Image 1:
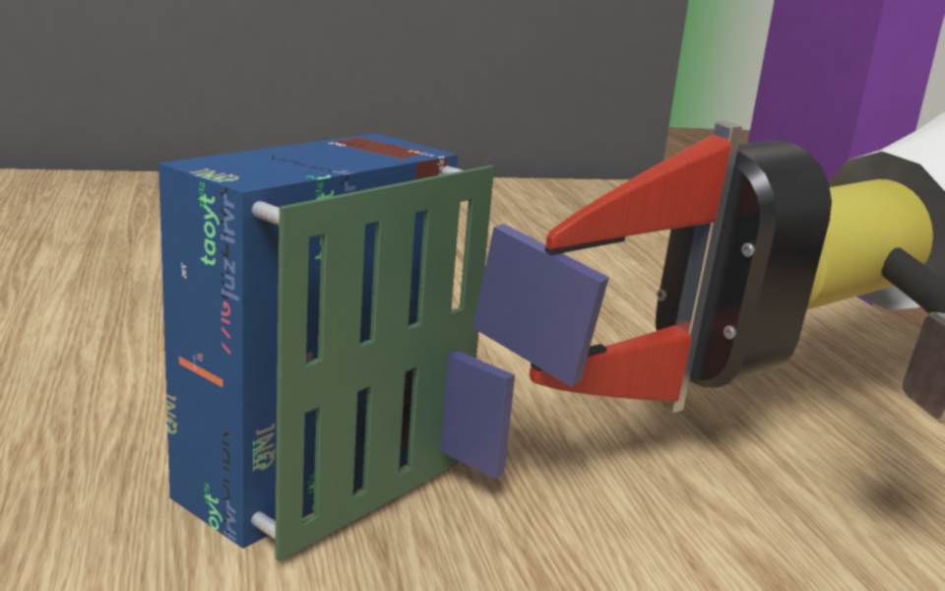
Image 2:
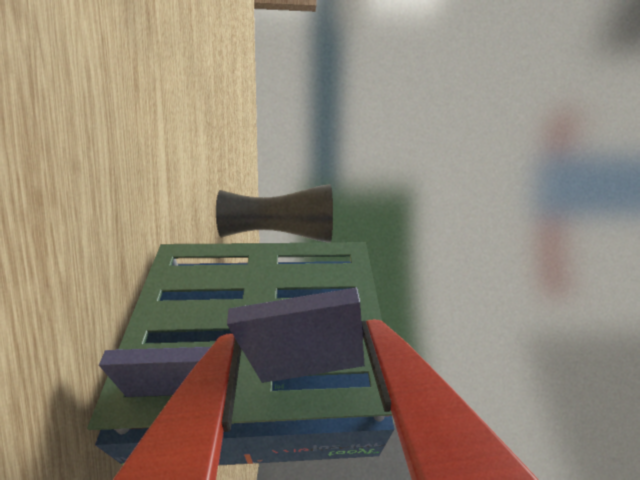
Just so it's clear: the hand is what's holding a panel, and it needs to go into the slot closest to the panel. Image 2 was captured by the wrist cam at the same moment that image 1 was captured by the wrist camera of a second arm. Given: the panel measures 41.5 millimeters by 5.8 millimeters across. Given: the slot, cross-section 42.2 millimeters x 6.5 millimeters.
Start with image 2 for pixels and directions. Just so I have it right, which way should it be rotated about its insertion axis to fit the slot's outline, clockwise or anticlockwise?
Clockwise
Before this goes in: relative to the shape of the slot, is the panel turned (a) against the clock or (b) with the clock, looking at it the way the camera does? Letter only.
a
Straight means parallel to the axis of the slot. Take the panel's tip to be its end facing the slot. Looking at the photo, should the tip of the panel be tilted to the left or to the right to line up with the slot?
To the left.
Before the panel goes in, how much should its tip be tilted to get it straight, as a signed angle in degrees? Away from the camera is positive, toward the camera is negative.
-1.7°
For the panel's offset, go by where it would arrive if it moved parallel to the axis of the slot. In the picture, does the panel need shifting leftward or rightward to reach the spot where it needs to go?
It needs shifting rightward.
